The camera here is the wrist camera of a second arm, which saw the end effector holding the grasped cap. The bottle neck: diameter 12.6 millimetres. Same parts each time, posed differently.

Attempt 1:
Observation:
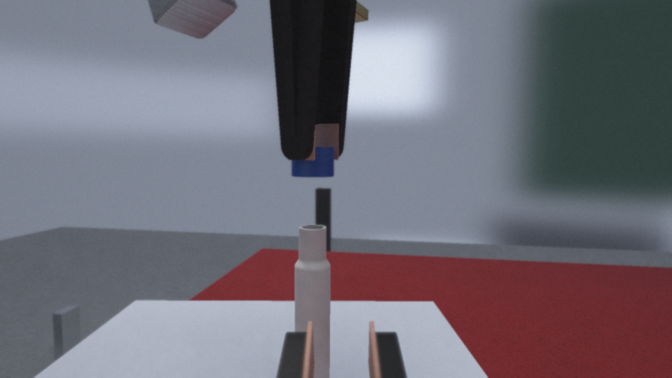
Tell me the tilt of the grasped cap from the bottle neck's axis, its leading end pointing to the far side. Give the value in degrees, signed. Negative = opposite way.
0
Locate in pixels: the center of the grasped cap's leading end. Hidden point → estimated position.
(312, 176)
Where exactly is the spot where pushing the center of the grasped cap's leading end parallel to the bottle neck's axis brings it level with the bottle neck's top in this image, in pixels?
(312, 227)

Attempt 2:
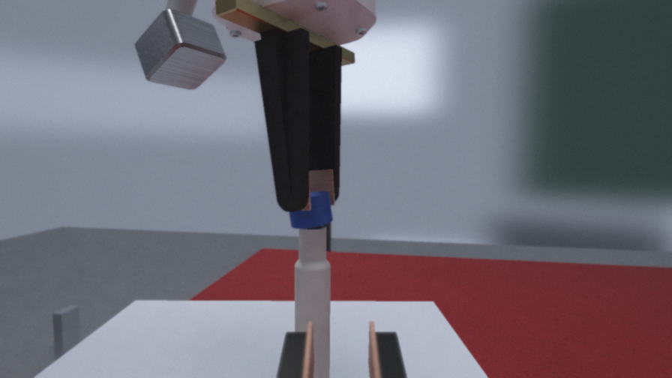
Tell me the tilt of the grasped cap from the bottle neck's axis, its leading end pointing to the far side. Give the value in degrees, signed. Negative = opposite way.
1
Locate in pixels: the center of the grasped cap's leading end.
(312, 223)
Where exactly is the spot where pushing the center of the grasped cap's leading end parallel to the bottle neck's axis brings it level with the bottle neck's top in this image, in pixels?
(312, 227)

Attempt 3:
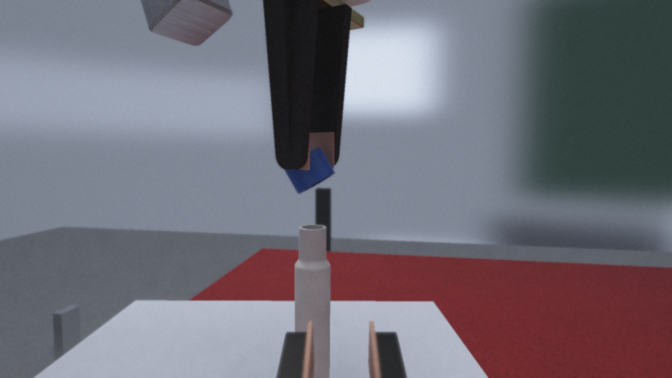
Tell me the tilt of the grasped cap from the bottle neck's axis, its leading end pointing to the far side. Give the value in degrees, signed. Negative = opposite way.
-8
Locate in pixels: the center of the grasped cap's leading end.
(316, 183)
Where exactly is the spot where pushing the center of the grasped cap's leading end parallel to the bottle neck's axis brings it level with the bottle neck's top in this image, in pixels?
(316, 227)

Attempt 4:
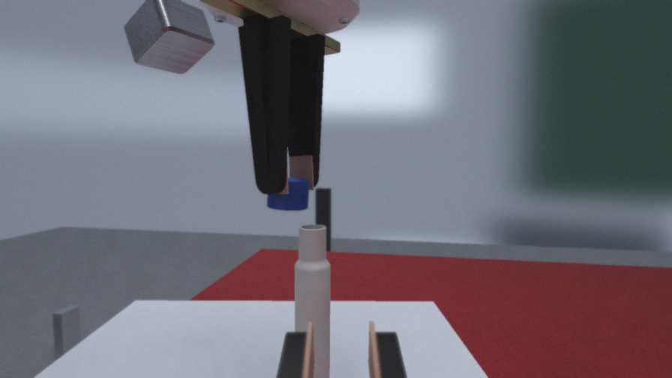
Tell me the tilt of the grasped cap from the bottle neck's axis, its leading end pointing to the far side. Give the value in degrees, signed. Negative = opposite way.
2
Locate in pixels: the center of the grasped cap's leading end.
(287, 207)
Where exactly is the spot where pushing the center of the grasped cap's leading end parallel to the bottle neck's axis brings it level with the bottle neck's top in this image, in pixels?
(287, 224)
